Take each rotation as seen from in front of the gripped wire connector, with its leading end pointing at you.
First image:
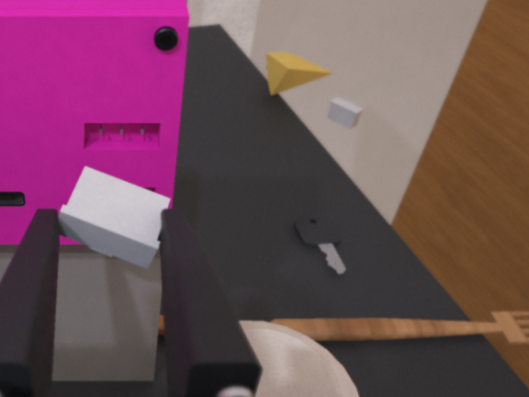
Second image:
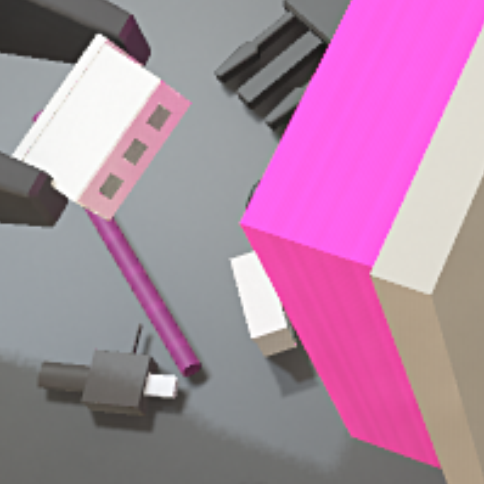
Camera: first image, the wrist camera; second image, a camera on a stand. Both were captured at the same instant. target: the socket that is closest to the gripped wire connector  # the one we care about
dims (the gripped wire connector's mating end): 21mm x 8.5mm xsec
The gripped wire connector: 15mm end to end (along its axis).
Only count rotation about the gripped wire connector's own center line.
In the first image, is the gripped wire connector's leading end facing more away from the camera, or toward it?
Away
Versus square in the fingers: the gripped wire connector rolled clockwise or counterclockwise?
Counterclockwise
